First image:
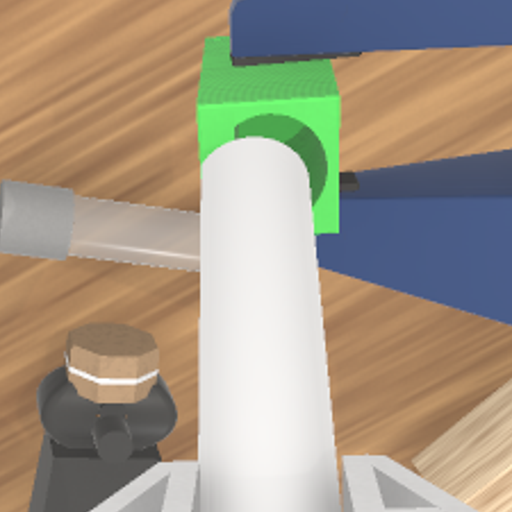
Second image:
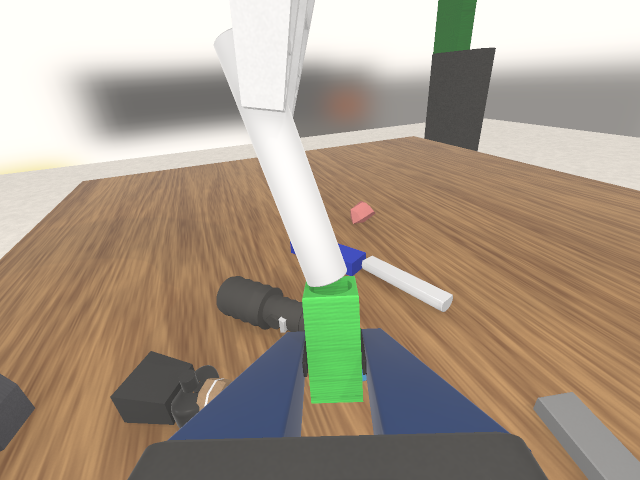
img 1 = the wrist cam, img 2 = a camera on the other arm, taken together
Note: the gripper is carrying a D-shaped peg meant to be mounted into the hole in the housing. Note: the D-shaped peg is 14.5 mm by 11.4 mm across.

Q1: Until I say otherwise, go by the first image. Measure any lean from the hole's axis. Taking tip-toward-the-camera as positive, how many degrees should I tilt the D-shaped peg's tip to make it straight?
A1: -16 degrees
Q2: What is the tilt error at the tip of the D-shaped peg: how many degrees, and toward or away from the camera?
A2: 16° toward the camera
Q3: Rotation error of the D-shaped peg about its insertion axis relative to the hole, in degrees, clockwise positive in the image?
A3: -25
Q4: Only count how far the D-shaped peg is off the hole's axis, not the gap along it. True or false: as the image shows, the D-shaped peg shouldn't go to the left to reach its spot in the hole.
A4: True
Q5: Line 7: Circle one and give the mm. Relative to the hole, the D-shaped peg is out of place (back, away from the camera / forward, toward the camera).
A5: Back, away from the camera, 1 mm
